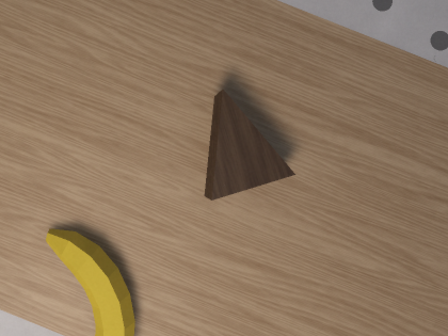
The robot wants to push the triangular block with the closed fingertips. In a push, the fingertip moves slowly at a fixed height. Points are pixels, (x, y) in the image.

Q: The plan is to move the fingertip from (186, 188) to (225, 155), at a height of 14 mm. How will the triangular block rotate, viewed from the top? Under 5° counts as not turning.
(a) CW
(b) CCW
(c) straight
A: c
